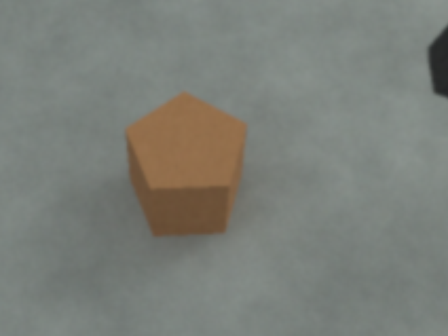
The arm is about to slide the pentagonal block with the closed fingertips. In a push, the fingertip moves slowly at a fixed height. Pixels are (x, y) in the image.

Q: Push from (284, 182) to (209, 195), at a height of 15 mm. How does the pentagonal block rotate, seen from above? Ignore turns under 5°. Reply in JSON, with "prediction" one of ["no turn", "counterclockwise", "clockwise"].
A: {"prediction": "clockwise"}
